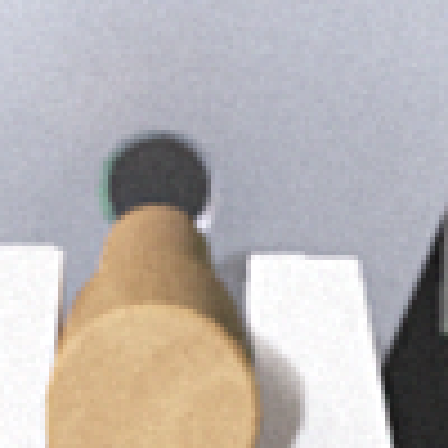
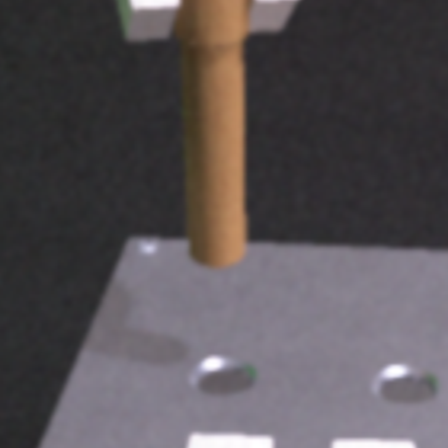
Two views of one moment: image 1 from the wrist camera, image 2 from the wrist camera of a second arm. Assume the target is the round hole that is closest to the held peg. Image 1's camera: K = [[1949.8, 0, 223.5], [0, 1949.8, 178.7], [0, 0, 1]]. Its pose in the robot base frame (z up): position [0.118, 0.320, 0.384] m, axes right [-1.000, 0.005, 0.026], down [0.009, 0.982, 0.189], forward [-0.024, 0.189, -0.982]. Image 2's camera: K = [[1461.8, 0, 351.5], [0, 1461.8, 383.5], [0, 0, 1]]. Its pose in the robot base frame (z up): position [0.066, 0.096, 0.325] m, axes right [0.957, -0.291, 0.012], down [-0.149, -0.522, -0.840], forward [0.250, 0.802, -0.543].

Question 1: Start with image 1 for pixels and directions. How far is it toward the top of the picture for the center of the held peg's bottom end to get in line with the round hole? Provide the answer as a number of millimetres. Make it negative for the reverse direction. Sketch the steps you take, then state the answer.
Tip at (156, 259), round hole at (158, 189)
Gap along the axis ≈ 29.4 mm
Pushed straight in, it lands at (158, 204)
Its miss has a component of 14.6 px toward the bottom of the picture
Scale that way ≈ 8.01 px/mm
Offset = 14.6 / 8.01 = 1.8 mm
So: 1.8

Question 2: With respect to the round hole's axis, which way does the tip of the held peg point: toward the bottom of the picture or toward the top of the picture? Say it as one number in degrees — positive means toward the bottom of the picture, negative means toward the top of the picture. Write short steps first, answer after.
Tip at (156, 259)
50 mm back along its center line: (154, 335)
If it were straight, that would be at (151, 398)
The difference has a component of 62.0 px toward the top of the picture
At about 11.72 px/mm, that's 62.0 / 11.72 = 5.3 mm
Its rear end leans asin(5.3 / 50) = 6° that way, so its tip points toward the bottom of the picture
So: 6

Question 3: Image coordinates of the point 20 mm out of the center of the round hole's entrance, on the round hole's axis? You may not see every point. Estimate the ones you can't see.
(157, 224)

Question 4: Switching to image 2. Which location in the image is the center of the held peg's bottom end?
(216, 255)

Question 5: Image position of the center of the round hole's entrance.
(223, 376)

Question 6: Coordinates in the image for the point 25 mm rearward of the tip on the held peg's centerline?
(214, 152)

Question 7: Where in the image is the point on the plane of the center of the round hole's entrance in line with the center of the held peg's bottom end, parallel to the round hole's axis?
(221, 372)

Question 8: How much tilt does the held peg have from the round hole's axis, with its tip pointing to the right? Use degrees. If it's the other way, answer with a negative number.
-1
